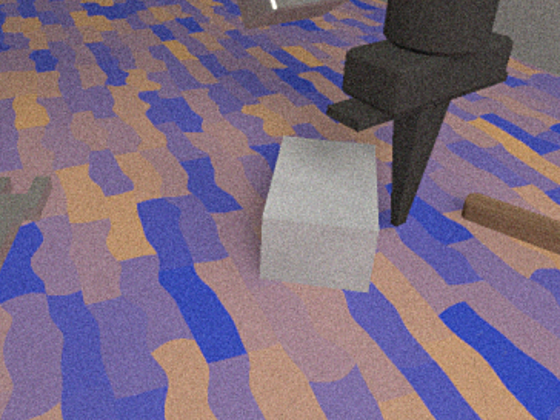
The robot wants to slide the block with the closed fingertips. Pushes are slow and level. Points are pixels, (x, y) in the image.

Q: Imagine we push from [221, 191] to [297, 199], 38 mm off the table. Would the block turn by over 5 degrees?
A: Yes
